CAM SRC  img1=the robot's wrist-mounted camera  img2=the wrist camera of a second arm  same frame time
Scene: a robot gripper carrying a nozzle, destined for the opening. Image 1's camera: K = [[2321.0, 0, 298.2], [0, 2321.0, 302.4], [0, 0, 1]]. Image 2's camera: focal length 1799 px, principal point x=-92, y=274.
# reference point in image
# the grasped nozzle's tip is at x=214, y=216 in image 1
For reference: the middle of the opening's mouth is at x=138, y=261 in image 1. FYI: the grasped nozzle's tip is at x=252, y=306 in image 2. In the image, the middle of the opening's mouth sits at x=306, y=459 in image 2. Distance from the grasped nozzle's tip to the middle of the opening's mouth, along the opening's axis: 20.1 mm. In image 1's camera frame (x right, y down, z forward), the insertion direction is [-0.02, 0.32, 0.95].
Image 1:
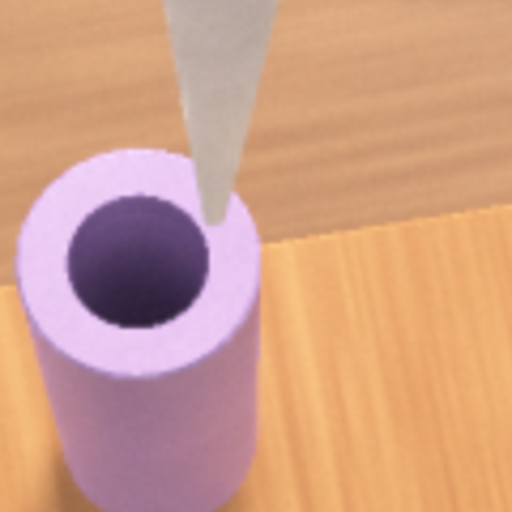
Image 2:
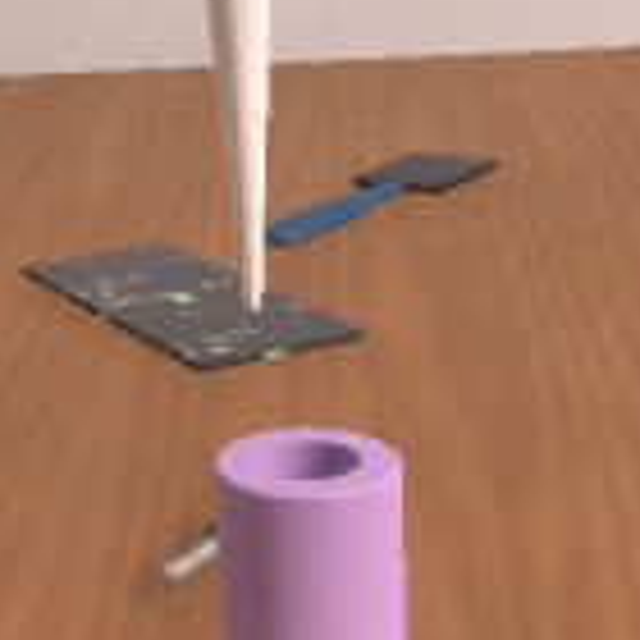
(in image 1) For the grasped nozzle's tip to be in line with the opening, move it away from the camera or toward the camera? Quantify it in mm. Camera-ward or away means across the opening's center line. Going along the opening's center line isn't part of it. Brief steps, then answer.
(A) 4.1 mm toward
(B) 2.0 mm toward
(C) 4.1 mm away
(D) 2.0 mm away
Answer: Image 1: lower end at x=214, y=216, opening at x=138, y=261
Image 2: lower end at x=252, y=306, opening at x=306, y=459
Let g be the gap along the axis, d the offset away from image 1's camera, and s the offset to the right in image 1
s ≈ 6.4 mm
In image 1 it looks 2.7 mm out along the axis: 0.34 g + 0.94 d - 0.04 s = 2.7
In image 2 it looks 16.6 mm out along the axis: 0.93 g - 0.06 d - 0.36 s = 16.6
Solving: g = 20.1 mm, d = -4.1 mm
Final answer: C

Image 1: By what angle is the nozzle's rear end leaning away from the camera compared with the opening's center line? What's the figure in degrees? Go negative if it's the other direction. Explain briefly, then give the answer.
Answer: If it were straight, the nozzle would be seen about 21° from end-on
It's seen about 21° from end-on
Its rear end leans 21 - 21 = 0°
Final answer: 0

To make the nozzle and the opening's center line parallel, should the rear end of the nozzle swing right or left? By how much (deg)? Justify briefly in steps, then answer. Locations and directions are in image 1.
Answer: Lower end at x=214, y=216
30 mm back along its center line: x=219, y=51
If it were straight, that would be at x=208, y=50
The difference has a component of 10.8 px right
At about 15.5 px/mm, that's 10.8 / 15.5 = 0.7 mm
Its rear end leans asin(0.7 / 30) = 1° that way, so its lower end points left
Final answer: Left, 1°

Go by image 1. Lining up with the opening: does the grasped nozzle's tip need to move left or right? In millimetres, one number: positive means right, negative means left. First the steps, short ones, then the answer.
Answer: Lower end at x=214, y=216, opening at x=138, y=261
Gap along the axis ≈ 20.1 mm
Pushed straight in, it lands at x=216, y=300
Its miss has a component of 75.4 px right
Scale that way ≈ 11.76 px/mm
Offset = 75.4 / 11.76 = 6.4 mm
Final answer: -6.4
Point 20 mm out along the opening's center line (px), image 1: x=126, y=173
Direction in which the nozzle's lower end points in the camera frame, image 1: [-0.05, 0.32, 0.95]
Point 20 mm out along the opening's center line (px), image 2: x=300, y=291
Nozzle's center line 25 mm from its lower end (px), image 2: x=241, y=78
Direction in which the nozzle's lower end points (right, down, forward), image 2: [0.10, 0.95, 0.28]
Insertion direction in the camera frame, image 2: [0.09, 0.96, 0.26]
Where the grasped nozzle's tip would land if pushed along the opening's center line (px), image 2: x=259, y=479

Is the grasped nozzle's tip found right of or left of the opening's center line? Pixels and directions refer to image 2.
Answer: Left

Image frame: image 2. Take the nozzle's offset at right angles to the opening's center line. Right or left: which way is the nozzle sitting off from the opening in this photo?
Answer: left
